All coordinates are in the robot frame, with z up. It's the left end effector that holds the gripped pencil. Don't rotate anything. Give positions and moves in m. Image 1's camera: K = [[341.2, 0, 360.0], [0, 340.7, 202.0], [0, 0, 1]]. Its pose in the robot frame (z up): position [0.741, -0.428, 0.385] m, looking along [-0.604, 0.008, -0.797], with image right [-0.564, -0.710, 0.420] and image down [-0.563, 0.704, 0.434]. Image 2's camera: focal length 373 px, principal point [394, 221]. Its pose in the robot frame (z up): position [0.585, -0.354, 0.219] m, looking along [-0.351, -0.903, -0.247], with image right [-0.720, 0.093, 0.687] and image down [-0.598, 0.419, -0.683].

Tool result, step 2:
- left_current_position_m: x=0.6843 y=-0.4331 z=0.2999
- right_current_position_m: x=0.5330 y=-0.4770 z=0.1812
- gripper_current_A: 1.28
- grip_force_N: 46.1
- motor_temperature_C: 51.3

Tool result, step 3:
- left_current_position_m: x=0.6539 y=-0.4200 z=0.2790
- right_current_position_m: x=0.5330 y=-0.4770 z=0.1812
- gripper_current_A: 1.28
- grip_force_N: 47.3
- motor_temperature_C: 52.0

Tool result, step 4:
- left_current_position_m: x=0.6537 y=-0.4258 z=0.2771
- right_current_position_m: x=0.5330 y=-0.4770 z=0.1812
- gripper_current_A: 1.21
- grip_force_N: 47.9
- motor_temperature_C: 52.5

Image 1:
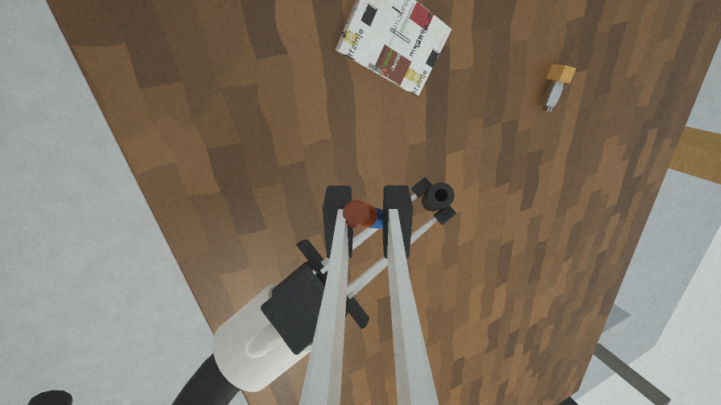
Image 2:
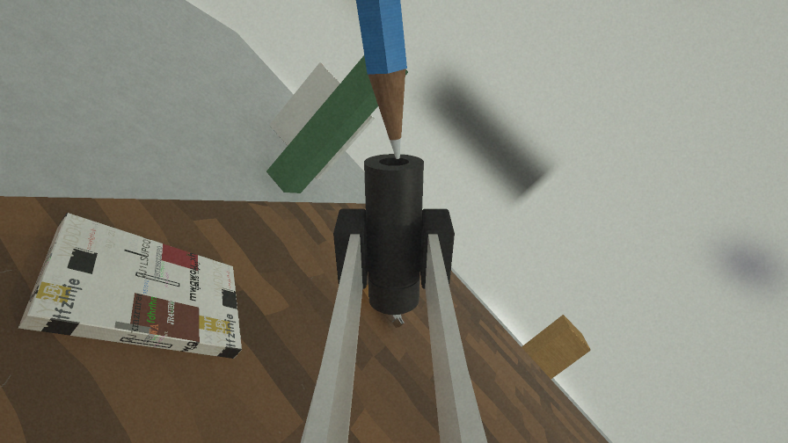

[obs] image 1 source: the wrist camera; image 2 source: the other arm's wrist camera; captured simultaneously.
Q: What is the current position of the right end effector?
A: x=0.5330 y=-0.4770 z=0.1812

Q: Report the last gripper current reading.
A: 1.21 A

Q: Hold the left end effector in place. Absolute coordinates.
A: x=0.6537 y=-0.4258 z=0.2771
